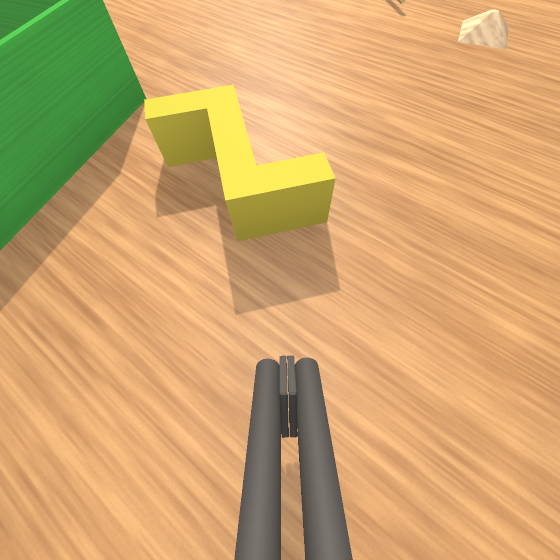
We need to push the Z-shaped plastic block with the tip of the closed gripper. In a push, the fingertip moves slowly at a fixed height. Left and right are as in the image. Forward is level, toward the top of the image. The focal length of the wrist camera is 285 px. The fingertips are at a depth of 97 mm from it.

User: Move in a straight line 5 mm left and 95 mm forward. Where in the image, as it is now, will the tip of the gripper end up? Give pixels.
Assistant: (275, 172)

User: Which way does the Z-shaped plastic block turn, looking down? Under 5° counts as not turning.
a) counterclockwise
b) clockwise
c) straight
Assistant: a

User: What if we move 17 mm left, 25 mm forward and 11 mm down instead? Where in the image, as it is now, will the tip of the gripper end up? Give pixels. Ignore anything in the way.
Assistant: (246, 317)

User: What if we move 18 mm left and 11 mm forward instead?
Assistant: (236, 343)

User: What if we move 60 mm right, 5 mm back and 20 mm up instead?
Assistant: (514, 385)
